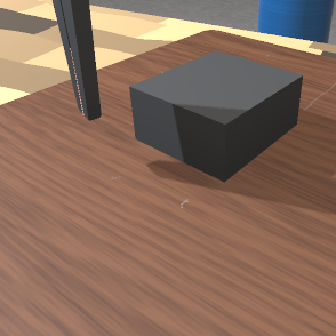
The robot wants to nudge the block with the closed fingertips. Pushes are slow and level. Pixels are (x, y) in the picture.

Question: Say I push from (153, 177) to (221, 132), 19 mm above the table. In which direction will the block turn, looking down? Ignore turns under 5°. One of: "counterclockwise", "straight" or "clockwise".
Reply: counterclockwise
